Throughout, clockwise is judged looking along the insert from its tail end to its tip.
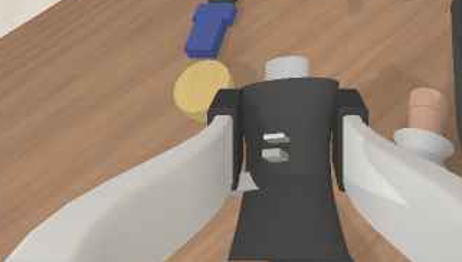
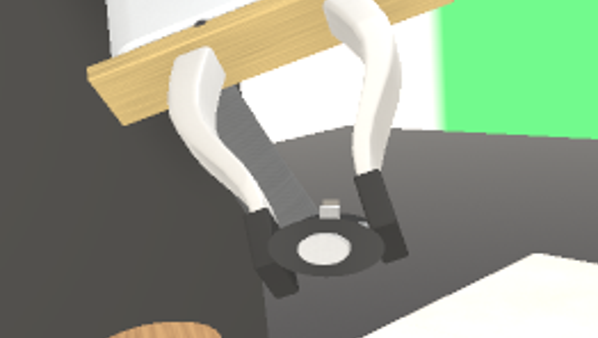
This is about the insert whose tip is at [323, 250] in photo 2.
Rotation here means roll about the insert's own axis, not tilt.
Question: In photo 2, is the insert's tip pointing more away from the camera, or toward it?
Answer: toward
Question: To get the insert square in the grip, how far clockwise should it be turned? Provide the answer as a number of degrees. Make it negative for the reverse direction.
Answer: 18.9
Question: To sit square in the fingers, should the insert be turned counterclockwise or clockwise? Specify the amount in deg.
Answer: clockwise, 18.9°
